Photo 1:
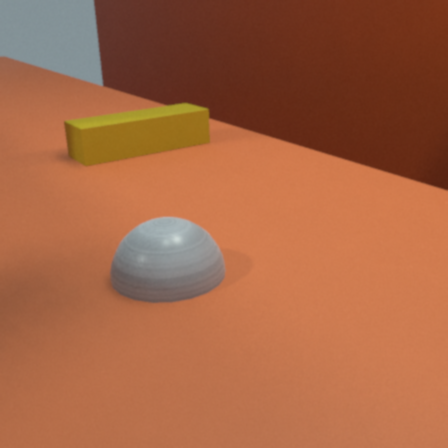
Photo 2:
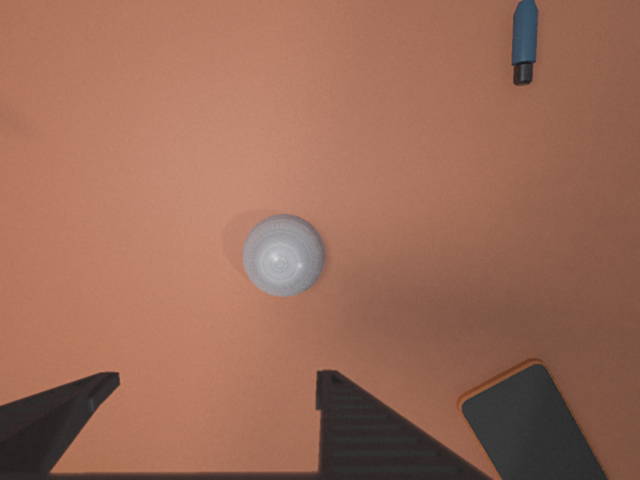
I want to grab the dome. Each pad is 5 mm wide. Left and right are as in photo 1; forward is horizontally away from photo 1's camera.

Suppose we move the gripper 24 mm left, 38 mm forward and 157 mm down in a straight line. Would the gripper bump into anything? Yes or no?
No
